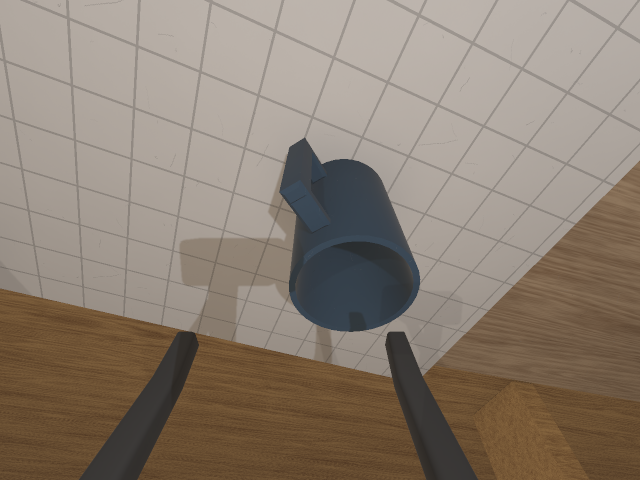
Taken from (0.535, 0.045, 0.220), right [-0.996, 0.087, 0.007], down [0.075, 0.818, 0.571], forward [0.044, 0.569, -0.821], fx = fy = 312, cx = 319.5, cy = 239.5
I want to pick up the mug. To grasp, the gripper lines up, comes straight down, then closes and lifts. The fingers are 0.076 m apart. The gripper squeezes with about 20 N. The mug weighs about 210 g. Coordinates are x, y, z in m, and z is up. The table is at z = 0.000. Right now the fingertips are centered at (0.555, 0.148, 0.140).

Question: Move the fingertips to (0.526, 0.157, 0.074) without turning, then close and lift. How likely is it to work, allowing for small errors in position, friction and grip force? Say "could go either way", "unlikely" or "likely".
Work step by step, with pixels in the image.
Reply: Open fingertips: (285, 252) and (414, 252)
Their height above the table: 0.074 m
Way in: clear.
The fingers overlap it by 0.025 m from their tips.
Width at the pads: 0.068 m
Once gripped, the pads press on it about 10° from head-on.
Weight: about 210 g
Center of mass: (341, 224), 0.003 m horizontally from the middle of where it's gripped
The pads can hold that.
Answer: likely

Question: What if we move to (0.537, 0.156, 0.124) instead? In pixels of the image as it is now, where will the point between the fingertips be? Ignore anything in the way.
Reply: (336, 319)

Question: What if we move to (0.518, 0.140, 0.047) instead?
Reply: (358, 205)
